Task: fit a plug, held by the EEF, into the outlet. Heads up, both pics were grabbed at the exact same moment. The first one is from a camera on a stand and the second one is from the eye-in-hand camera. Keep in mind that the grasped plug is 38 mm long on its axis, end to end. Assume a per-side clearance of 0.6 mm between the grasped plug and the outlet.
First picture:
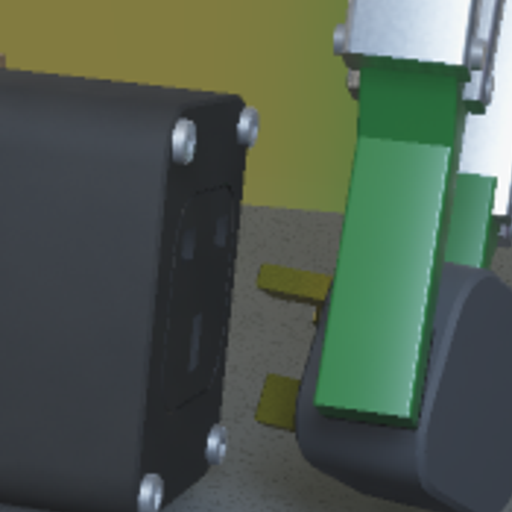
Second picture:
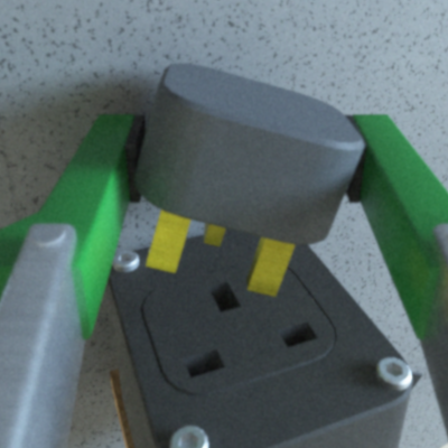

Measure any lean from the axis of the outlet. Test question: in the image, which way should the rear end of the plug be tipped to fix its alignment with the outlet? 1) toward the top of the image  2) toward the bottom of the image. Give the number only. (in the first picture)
1
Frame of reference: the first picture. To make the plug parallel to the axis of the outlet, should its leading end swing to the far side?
no
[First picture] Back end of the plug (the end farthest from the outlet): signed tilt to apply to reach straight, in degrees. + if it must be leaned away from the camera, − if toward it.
17°
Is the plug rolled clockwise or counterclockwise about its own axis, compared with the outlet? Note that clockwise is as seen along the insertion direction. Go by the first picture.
clockwise
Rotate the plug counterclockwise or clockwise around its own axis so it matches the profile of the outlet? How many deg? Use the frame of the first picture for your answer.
21° counterclockwise
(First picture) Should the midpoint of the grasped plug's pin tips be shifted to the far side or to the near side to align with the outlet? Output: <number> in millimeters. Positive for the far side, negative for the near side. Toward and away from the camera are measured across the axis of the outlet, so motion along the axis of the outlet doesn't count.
-4
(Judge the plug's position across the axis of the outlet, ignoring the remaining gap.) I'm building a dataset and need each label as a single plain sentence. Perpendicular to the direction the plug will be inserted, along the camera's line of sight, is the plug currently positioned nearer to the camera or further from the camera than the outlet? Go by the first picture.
It is positioned further from the camera.
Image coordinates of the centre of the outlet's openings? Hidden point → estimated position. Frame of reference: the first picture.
[199, 296]
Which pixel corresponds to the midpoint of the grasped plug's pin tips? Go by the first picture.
[277, 354]
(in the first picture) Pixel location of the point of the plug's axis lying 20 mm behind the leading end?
[385, 378]
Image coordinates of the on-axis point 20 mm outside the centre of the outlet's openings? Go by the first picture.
[320, 312]
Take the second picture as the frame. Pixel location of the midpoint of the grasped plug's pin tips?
[211, 254]
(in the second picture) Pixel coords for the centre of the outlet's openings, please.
[235, 317]
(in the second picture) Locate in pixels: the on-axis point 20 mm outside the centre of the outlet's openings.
[236, 248]
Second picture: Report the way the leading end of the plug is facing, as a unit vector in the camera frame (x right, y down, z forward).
[-0.28, 0.90, 0.33]
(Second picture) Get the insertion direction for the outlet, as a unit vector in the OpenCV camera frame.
[0.00, 0.89, 0.45]
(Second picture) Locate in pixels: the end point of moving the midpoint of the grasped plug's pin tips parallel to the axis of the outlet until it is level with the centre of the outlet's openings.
[211, 297]
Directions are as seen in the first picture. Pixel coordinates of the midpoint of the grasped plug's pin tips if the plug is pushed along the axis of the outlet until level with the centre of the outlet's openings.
[199, 344]
